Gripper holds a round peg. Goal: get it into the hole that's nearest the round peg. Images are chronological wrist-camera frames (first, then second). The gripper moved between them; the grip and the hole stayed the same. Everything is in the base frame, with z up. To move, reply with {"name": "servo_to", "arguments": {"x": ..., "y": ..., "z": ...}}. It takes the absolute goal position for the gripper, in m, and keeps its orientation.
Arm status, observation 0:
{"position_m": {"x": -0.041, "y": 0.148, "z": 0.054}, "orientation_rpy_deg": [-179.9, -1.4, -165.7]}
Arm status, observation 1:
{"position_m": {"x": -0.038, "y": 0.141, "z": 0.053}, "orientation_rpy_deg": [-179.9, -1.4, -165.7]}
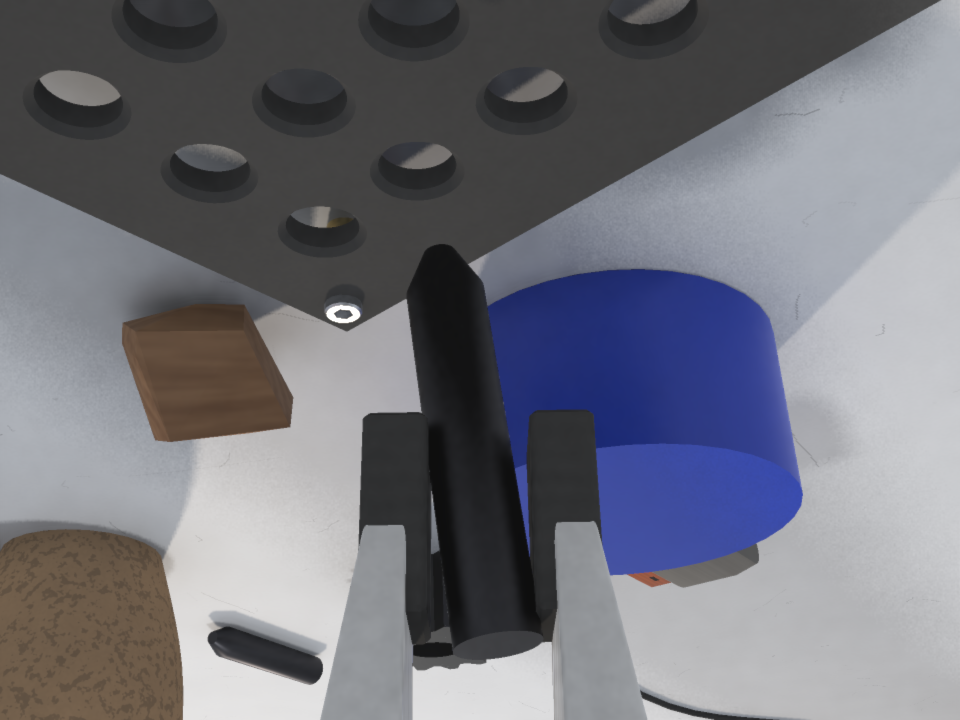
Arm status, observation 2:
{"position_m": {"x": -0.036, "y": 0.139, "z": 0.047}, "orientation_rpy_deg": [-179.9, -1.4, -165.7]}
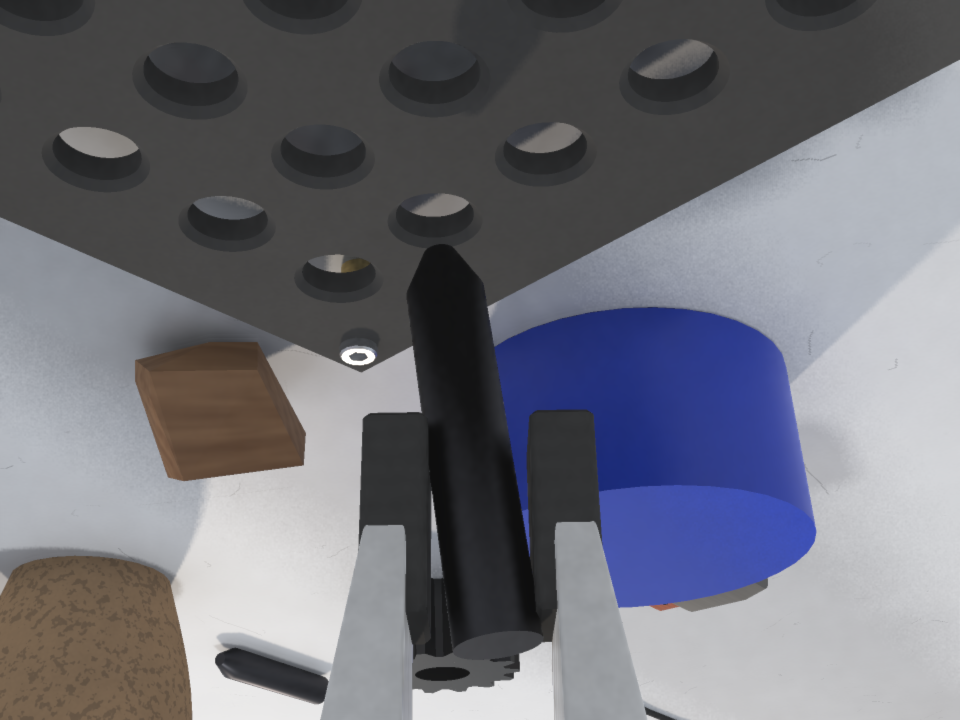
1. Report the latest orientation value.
[-179.9, -1.4, -165.7]
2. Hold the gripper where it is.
{"name": "servo_to", "arguments": {"x": -0.036, "y": 0.139, "z": 0.047}}
